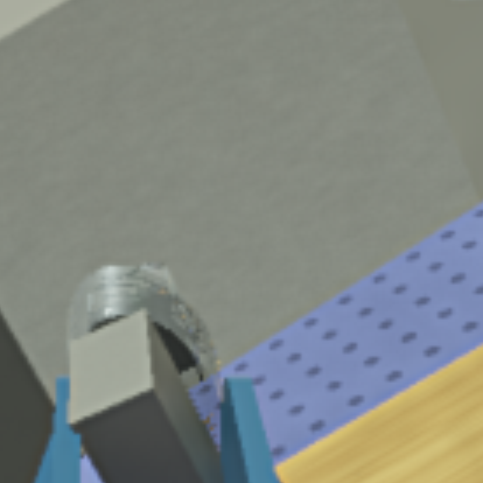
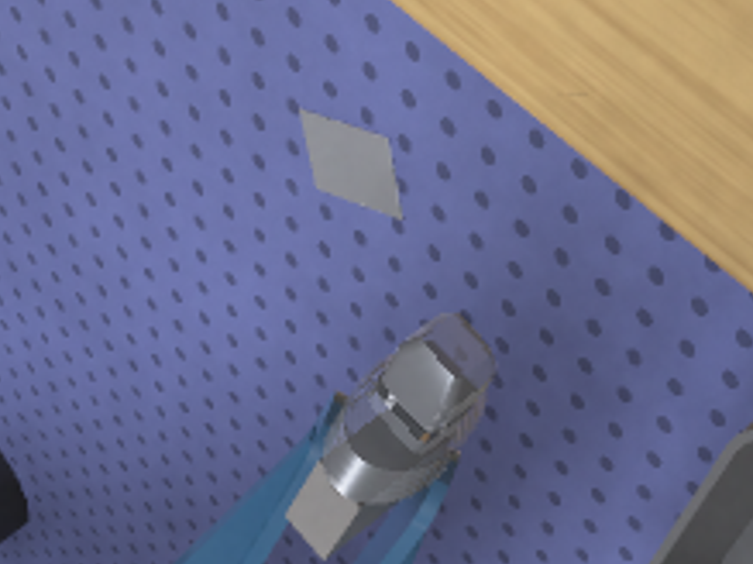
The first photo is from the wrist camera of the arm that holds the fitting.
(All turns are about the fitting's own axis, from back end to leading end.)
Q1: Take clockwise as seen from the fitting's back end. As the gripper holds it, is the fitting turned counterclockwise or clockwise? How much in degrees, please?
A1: Counterclockwise, 26°
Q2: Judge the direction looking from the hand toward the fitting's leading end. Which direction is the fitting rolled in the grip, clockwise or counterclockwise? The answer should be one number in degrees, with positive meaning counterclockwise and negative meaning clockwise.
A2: 26
